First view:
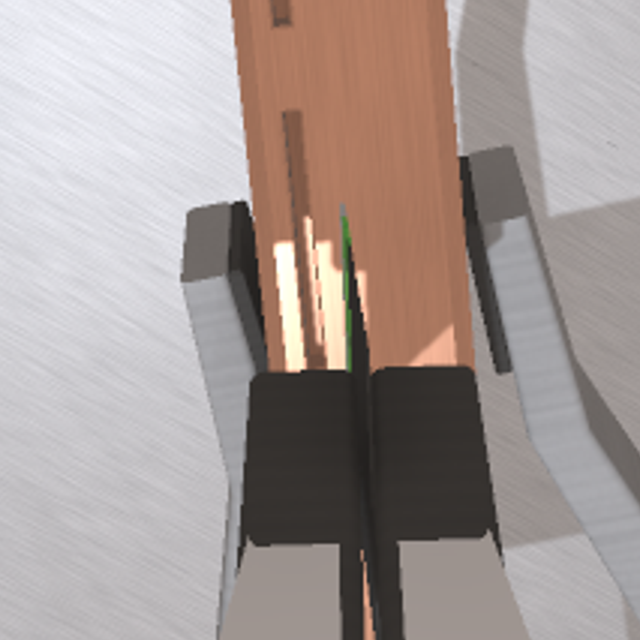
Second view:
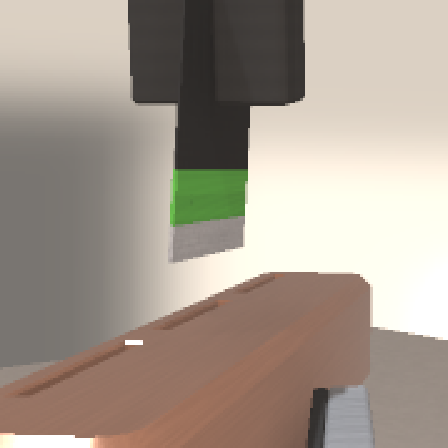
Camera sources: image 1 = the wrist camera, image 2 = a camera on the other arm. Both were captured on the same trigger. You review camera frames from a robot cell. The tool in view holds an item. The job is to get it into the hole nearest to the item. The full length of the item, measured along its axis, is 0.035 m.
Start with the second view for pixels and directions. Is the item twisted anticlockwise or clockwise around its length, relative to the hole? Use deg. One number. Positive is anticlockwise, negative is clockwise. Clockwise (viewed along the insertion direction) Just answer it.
-3
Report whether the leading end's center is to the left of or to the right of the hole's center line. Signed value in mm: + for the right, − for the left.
+2
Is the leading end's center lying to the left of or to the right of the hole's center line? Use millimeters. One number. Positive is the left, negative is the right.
-2
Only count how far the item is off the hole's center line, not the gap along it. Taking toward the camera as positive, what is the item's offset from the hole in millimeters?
7 mm
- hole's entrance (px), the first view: (304, 243)
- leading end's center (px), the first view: (347, 332)
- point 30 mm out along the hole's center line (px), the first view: (295, 370)
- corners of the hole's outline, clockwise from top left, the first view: (282, 113), (299, 112), (324, 369), (308, 370)
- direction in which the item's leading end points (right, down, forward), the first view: [-0.04, -0.21, 0.98]
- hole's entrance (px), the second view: (194, 313)
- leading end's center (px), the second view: (209, 254)
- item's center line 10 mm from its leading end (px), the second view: (213, 169)
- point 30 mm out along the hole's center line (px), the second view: (195, 70)
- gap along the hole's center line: 8 mm
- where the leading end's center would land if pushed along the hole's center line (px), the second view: (208, 321)
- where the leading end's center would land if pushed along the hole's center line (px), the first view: (347, 300)
